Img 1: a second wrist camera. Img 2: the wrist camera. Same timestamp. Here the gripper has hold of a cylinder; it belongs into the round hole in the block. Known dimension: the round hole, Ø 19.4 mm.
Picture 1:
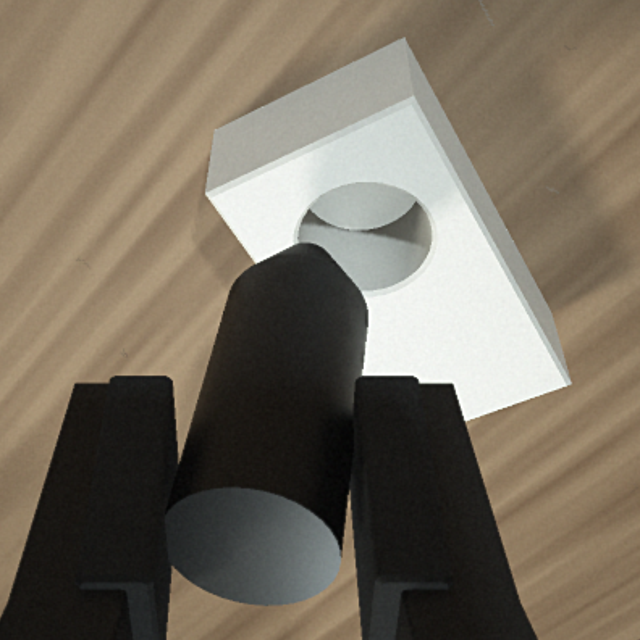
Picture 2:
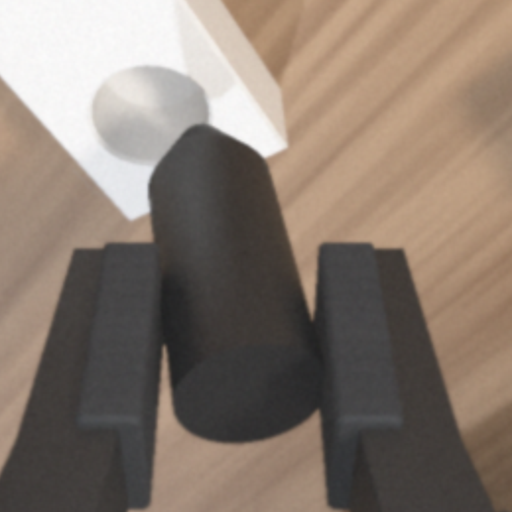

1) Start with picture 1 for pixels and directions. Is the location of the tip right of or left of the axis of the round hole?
left
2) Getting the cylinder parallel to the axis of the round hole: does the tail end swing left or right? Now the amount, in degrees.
7 degrees right
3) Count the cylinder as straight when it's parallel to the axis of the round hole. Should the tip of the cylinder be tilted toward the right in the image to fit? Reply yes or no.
no
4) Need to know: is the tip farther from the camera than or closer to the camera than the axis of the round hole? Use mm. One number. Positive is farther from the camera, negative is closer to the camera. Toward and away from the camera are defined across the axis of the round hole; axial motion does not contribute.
-1.1
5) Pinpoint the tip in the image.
(307, 262)
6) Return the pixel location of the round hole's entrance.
(364, 242)
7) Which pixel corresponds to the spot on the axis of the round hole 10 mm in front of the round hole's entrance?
(367, 285)
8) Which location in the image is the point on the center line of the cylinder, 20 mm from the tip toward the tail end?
(288, 358)
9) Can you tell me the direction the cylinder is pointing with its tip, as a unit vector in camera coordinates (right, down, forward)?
[0.15, -0.59, 0.79]
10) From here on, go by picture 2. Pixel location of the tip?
(200, 140)
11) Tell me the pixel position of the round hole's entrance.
(150, 117)
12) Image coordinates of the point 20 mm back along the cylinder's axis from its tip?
(217, 226)
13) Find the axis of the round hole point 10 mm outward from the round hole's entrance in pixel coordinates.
(147, 155)
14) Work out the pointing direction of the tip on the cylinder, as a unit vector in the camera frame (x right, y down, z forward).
[-0.15, -0.60, 0.78]
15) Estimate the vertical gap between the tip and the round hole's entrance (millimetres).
5.9
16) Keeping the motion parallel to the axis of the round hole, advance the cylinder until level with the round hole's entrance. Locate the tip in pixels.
(200, 119)
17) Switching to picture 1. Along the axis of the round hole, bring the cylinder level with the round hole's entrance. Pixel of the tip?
(307, 237)
